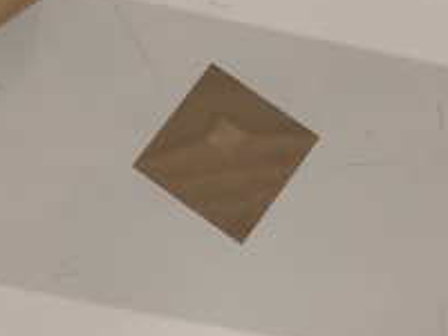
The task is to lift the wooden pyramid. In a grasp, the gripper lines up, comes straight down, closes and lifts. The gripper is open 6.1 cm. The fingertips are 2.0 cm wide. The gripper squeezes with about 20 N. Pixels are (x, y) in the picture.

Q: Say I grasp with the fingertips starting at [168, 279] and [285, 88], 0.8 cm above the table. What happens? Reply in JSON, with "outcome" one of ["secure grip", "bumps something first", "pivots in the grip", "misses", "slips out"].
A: {"outcome": "slips out"}
